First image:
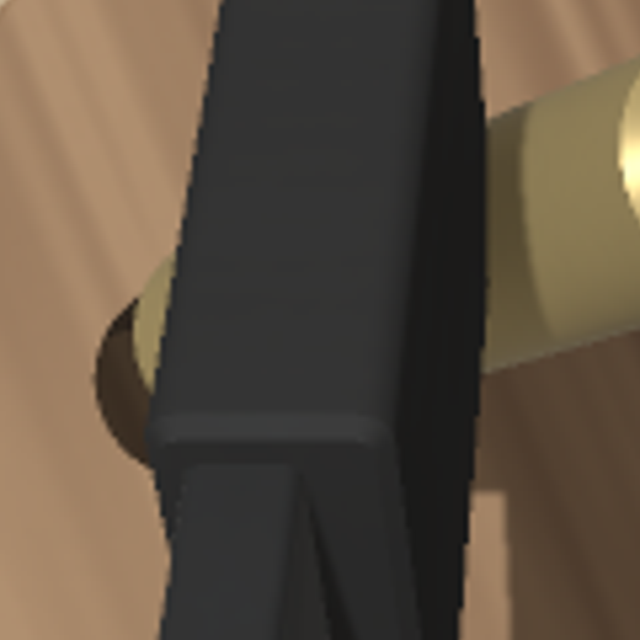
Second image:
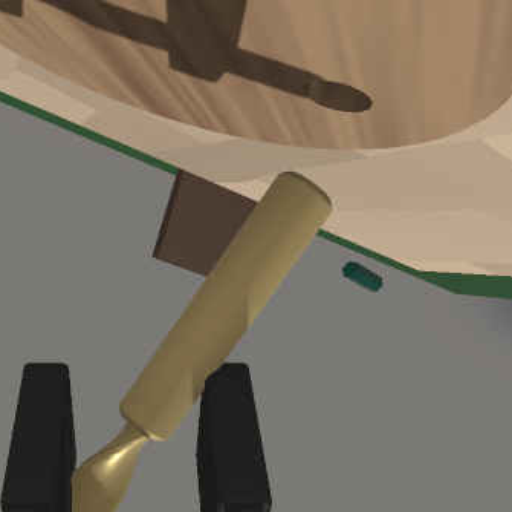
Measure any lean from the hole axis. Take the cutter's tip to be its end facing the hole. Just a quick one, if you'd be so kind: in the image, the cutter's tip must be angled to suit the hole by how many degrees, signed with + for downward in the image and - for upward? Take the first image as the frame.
-4°
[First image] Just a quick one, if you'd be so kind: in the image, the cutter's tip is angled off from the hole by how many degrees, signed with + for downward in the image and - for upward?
+4°
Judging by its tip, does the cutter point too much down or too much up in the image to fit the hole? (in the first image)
down
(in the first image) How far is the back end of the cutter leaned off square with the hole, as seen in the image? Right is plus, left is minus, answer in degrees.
18°
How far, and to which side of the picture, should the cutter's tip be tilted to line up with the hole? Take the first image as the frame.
18° to the right
